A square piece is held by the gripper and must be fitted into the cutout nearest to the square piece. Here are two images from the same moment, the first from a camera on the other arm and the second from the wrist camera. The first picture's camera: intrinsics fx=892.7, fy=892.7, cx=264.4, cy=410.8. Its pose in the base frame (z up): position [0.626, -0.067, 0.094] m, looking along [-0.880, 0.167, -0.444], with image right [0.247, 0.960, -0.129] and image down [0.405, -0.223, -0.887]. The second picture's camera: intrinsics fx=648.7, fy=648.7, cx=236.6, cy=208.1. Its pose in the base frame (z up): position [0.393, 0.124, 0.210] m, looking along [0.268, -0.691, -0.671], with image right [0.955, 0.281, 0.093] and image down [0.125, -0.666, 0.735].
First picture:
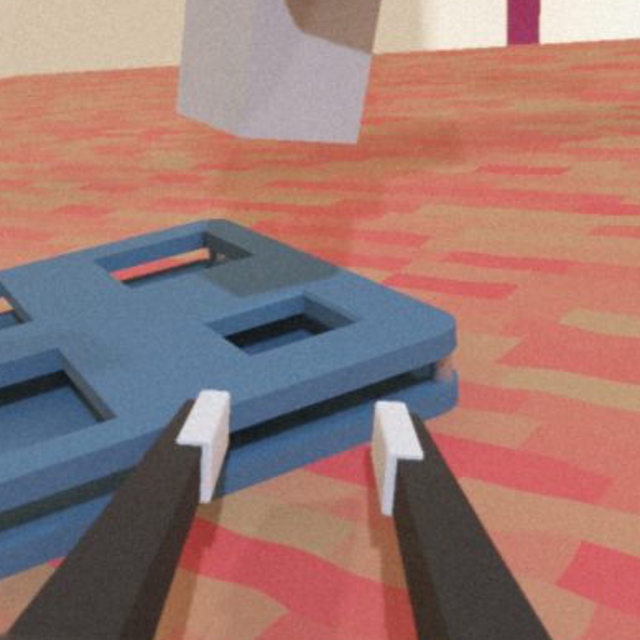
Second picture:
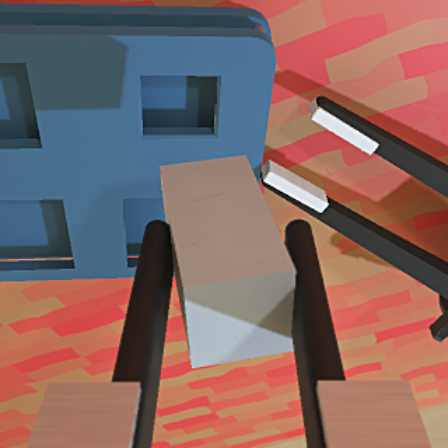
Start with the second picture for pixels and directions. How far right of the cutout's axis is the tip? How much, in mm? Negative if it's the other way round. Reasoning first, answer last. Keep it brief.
Tip at (205, 197), cutout at (179, 108)
Gap along the axis ≈ 44.9 mm
Pushed straight in, it lands at (198, 110)
Its miss has a component of 18.9 px right
Scale that way ≈ 2.7 px/mm
Offset = 18.9 / 2.7 = 7.0 mm
Final answer: 7.0
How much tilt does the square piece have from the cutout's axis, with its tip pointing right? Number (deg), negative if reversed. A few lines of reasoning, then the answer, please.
Tip at (205, 197)
50 mm back along its center line: (234, 297)
If it were straight, that would be at (216, 329)
The difference has a component of 19.4 px right
At about 3.72 px/mm, that's 19.4 / 3.72 = 5.2 mm
Its rear end leans asin(5.2 / 50) = 6° that way, so its tip points left
Final answer: -6
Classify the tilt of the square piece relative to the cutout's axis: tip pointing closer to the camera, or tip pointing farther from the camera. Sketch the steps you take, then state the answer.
If it were straight, the square piece would be seen about 47° from end-on
It's seen about 33° from end-on
Its rear end leans 47 - 33 = 14° closer to the camera, so its tip points farther from the camera
Final answer: farther
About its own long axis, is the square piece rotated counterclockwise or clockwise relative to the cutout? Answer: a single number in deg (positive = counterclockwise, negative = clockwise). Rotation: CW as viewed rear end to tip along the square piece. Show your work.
Across its tip, its midline runs from (163, 203) to (246, 191)
Matched to the cutout, that would run from (163, 200) to (246, 194)
So it's rolled about 4° counterclockwise
Final answer: 4
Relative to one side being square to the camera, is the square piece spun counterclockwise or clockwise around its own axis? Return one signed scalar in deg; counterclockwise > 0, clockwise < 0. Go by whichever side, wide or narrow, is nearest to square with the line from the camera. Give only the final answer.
-10
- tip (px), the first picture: (264, 127)
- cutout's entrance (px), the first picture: (278, 320)
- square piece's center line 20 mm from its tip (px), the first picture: (278, 23)
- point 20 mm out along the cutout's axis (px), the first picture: (268, 237)
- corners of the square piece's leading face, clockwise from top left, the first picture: (175, 112), (285, 120), (356, 143), (239, 137)
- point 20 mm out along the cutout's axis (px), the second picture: (181, 144)
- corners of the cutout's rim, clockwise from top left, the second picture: (140, 77), (218, 77), (214, 136), (142, 137)
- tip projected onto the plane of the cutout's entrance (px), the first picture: (290, 329)
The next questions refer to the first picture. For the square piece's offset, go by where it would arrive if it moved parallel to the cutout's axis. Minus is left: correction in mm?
-2.3 mm
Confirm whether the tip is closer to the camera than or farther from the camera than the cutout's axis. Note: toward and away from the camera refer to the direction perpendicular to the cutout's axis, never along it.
closer
